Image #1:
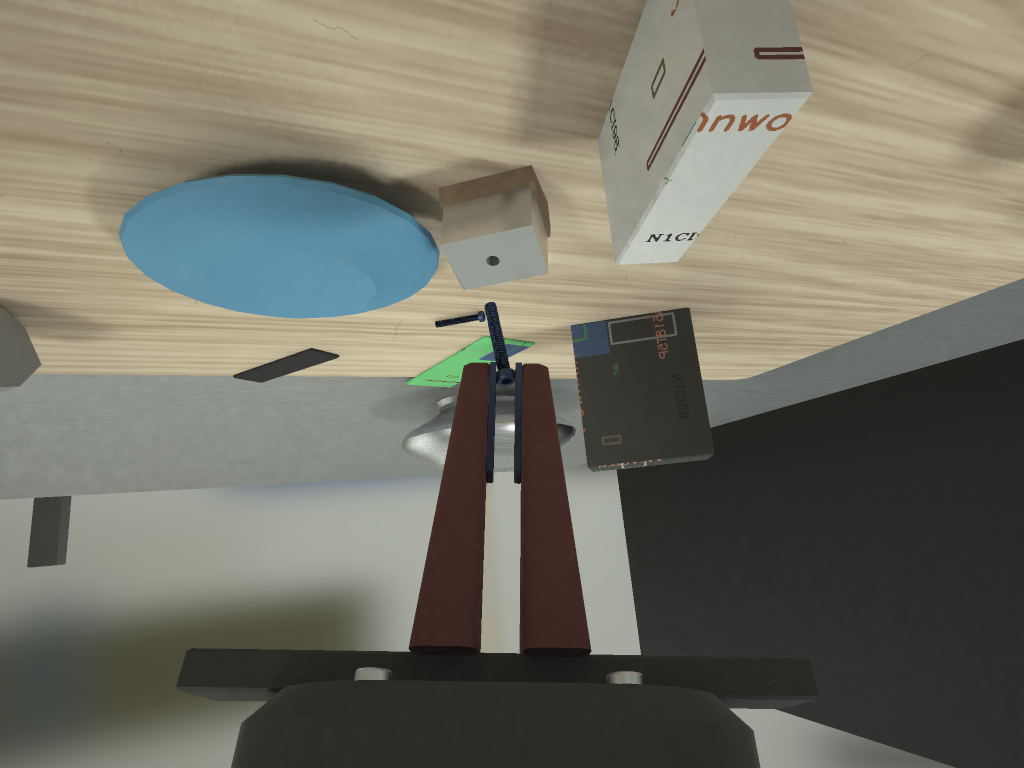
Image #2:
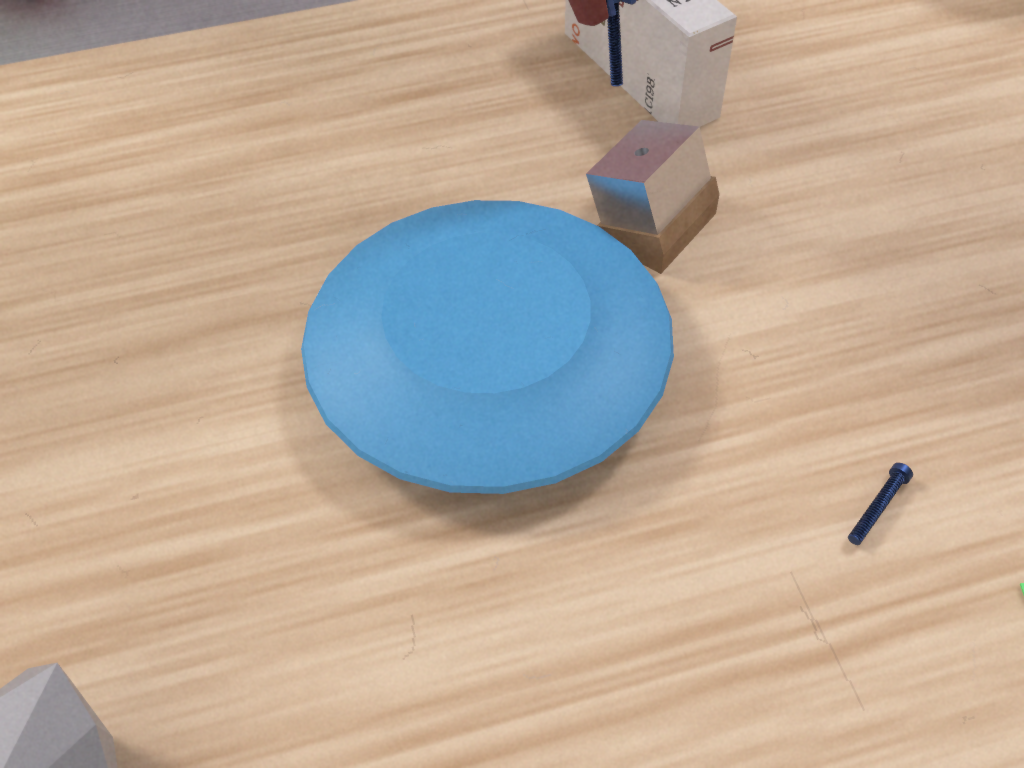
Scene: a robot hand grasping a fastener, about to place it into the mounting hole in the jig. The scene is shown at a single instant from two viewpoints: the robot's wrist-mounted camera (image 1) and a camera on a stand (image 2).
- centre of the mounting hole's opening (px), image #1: (493, 260)
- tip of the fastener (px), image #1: (490, 305)
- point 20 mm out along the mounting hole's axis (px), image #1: (490, 320)
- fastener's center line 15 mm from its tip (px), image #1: (501, 356)
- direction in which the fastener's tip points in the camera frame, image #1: [-0.19, -0.85, 0.50]
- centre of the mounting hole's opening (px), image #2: (641, 151)
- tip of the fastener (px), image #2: (616, 84)
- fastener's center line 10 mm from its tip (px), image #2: (614, 42)
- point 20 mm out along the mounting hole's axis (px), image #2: (621, 77)
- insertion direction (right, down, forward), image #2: [0.30, 0.72, 0.62]
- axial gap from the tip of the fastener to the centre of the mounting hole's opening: 17.6 mm
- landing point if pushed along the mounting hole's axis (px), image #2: (634, 149)
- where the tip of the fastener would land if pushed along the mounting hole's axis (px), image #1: (492, 253)

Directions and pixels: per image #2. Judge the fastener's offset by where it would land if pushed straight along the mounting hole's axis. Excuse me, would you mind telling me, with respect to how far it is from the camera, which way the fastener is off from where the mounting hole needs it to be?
Too far from the camera

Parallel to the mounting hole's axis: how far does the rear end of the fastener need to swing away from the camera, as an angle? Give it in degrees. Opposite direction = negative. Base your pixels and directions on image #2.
-3

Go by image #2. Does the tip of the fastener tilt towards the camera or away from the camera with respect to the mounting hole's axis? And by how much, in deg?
3° towards

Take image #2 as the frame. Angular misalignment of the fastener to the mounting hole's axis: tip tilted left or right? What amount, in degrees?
11° left

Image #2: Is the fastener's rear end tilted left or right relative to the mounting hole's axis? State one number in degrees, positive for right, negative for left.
11

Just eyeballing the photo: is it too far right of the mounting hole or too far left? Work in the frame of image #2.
It's too far left.

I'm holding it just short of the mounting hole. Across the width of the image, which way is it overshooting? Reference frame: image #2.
To the left.
